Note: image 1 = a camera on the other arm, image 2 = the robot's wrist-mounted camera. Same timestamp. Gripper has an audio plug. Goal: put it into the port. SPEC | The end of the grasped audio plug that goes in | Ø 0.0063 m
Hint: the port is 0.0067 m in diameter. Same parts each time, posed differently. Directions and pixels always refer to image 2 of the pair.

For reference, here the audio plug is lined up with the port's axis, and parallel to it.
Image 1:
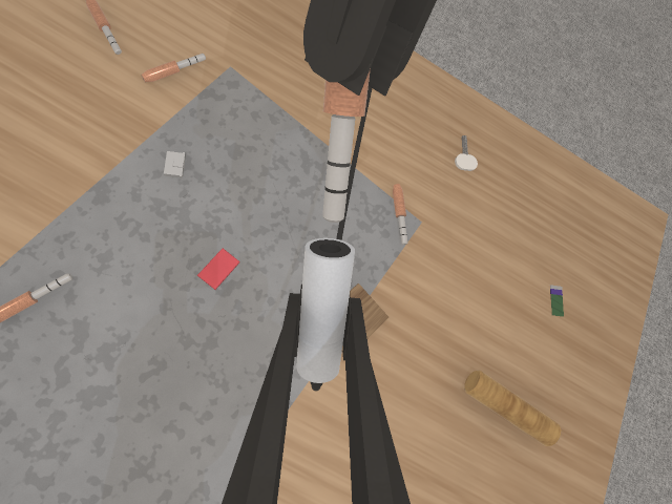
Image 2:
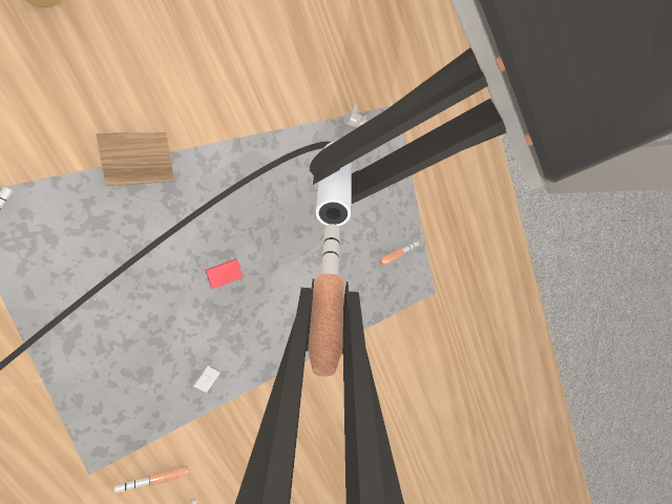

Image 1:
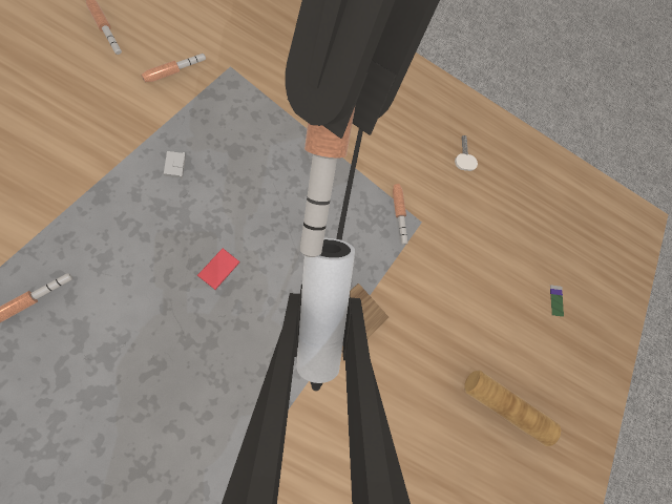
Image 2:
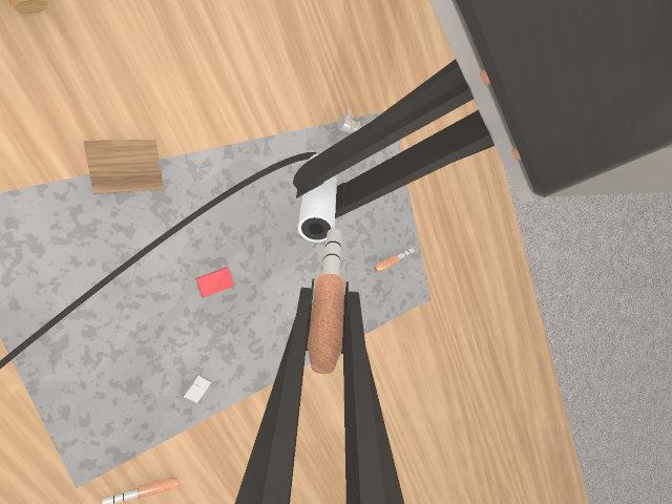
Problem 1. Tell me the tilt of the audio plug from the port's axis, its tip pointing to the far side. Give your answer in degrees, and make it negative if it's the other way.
+4

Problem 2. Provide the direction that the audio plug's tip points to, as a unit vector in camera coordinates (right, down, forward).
[0.05, -0.67, 0.74]

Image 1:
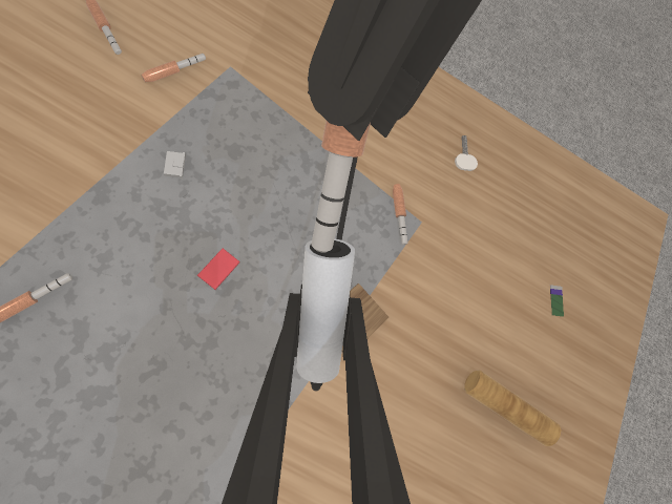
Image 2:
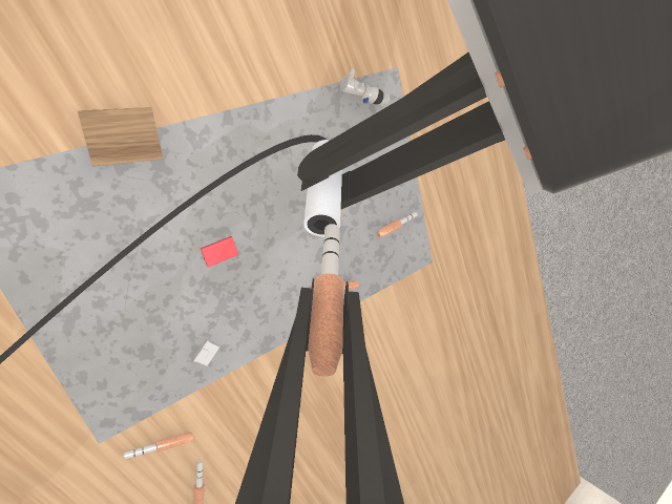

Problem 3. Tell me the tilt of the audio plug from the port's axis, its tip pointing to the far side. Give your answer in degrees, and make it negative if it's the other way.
+7

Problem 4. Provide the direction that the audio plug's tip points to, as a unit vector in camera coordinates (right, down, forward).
[0.03, -0.72, 0.70]

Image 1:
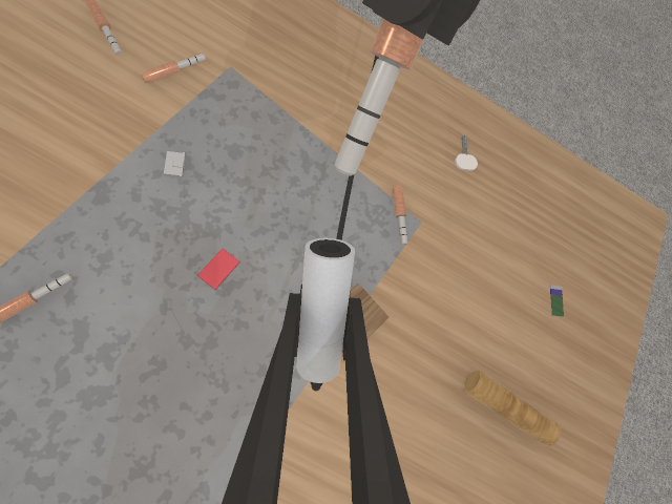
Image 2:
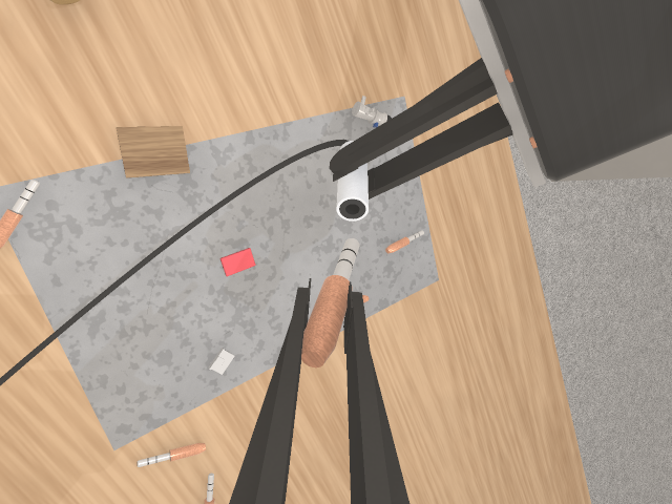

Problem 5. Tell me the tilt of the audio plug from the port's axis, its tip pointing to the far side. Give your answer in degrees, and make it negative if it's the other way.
+13

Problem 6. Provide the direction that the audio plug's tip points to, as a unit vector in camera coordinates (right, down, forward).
[0.22, -0.56, 0.80]
